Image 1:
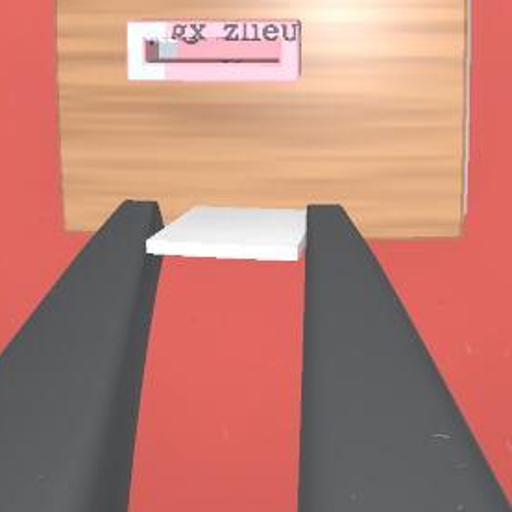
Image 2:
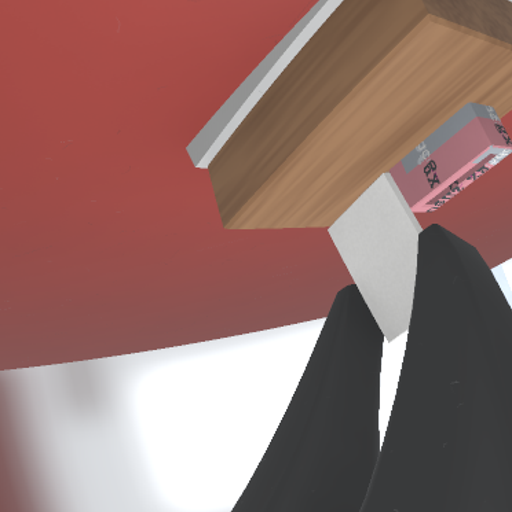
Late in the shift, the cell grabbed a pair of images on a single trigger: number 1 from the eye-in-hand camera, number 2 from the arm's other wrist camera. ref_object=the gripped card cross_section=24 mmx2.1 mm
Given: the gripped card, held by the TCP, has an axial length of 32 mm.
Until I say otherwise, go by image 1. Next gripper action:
Tilt the gripped card's tail end 4° right and 5° down in the image, pivoting on its leading end. Shift the gripped card 8.4 mm left and 31.4 mm up in the image. Then push it straight in.
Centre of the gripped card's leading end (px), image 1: (255, 213)
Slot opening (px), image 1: (210, 51)
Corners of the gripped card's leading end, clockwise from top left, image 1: (195, 205), (317, 209), (317, 220), (196, 216)
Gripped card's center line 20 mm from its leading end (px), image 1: (235, 235)
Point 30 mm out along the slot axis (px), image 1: (179, 64)
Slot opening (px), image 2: (460, 182)
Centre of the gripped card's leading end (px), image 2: (356, 201)
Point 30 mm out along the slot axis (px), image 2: (508, 281)
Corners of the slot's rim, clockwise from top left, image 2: (423, 206), (489, 155), (499, 155), (433, 206)
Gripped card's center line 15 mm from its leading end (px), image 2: (386, 255)
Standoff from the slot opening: 1.1 mm
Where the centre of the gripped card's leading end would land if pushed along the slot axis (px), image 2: (355, 197)
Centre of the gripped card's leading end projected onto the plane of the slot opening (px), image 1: (256, 211)
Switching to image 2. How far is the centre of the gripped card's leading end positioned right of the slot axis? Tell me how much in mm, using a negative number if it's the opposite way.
-25.9
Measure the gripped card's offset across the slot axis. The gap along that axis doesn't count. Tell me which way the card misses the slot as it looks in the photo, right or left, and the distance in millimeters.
Left, 25.9 millimeters
